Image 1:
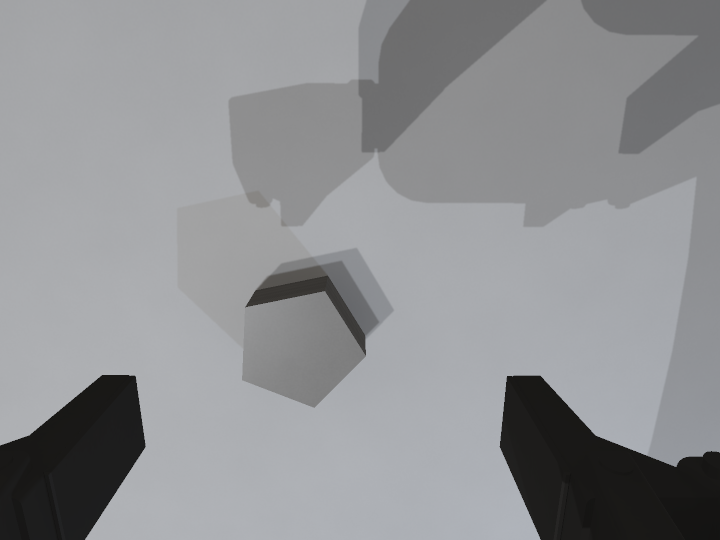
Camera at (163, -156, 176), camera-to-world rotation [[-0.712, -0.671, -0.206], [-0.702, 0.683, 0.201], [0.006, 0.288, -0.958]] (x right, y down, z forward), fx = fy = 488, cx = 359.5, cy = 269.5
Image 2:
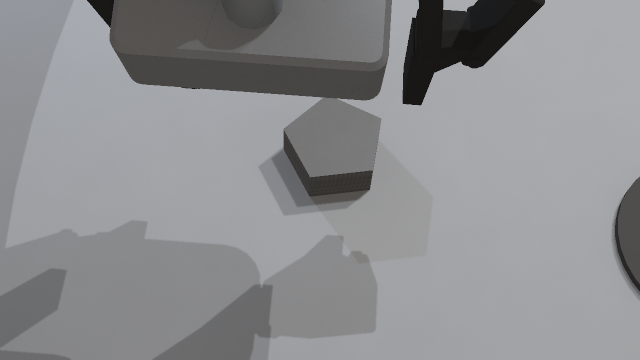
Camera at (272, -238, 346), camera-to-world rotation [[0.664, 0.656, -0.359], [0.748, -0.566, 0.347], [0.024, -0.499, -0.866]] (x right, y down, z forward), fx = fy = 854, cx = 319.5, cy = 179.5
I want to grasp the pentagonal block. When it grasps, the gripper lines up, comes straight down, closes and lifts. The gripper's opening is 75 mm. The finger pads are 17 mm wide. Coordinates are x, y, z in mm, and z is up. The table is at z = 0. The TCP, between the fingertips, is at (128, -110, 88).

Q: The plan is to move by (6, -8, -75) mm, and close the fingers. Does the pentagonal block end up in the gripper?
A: No

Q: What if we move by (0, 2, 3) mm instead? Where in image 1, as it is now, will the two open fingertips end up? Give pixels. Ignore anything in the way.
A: (128, 427) and (499, 427)

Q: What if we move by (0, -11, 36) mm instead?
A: (78, 512) and (645, 511)

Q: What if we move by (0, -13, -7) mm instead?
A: (193, 353) and (540, 353)
